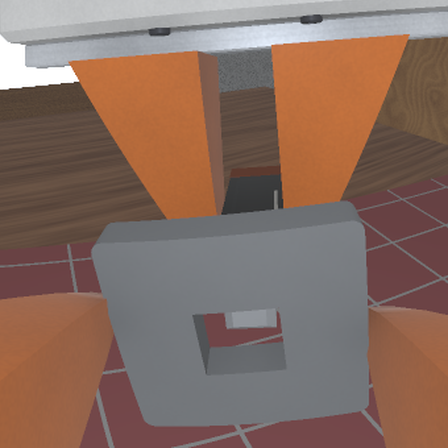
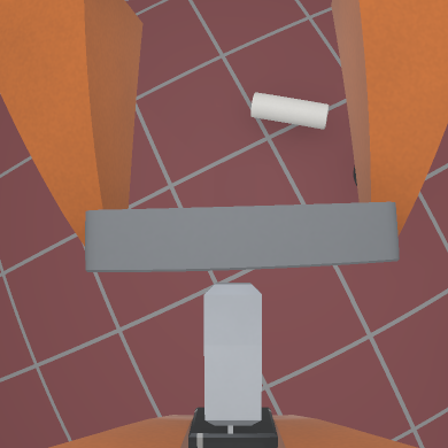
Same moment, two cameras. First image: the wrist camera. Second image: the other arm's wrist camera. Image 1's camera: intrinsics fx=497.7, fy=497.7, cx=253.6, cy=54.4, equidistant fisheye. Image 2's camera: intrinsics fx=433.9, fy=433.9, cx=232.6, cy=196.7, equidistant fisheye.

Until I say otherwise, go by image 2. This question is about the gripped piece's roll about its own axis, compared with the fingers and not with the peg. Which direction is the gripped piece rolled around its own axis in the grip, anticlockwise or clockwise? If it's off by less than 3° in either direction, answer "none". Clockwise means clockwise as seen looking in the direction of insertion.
anticlockwise
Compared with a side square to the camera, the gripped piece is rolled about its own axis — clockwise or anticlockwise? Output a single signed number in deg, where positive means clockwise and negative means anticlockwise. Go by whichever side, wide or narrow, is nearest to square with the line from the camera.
-3
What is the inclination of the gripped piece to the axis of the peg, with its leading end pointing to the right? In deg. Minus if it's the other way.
2
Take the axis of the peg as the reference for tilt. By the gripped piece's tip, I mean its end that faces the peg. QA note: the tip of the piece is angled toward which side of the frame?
Right
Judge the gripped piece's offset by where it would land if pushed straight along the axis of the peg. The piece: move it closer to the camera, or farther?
Farther
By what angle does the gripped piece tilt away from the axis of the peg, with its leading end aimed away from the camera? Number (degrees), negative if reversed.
-1
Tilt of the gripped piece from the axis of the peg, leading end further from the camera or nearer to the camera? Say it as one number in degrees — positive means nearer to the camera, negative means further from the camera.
1
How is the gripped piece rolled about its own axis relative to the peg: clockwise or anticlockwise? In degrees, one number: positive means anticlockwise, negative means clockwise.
2
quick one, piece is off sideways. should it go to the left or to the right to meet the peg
to the left
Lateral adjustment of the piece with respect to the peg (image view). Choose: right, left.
Left
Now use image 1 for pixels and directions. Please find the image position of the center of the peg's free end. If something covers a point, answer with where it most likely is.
(248, 313)
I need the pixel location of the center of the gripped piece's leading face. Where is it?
(242, 316)
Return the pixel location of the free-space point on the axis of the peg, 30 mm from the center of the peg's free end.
(238, 426)
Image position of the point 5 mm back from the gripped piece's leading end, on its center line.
(241, 332)
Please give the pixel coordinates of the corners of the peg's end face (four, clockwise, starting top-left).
(230, 300), (264, 299), (267, 325), (233, 327)
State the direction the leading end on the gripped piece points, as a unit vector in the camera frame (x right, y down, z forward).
[0.00, -0.11, 0.99]
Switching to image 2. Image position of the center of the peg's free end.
(233, 283)
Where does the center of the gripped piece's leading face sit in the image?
(238, 269)
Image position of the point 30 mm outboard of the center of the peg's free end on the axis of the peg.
(233, 125)
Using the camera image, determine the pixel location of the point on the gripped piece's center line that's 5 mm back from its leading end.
(237, 241)
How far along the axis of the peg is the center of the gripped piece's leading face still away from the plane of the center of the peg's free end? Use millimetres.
2.7 mm
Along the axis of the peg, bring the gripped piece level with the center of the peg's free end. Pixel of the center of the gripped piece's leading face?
(238, 283)
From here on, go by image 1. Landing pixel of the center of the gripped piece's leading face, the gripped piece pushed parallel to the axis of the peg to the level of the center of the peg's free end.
(243, 308)
